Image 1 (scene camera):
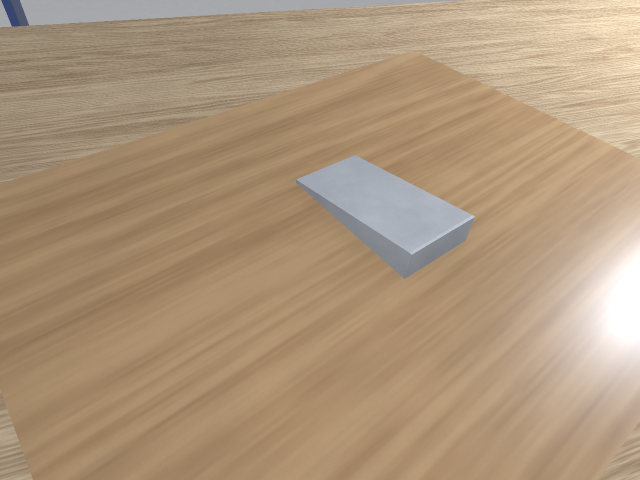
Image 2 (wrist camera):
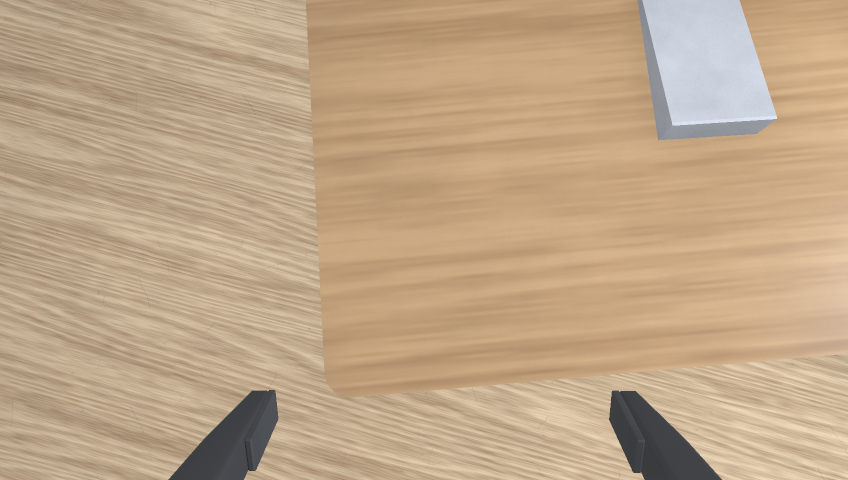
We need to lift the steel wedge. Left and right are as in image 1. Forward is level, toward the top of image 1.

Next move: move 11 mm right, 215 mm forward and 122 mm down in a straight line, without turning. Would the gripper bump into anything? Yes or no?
No
